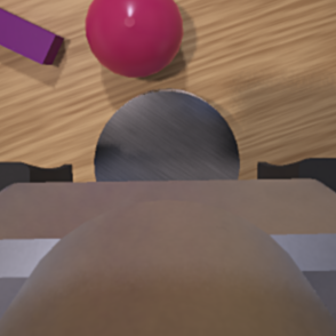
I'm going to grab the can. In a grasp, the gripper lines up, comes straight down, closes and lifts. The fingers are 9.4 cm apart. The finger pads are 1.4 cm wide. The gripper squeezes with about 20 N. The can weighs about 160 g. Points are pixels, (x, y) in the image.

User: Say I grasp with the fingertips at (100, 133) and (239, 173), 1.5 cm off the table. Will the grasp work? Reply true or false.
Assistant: true
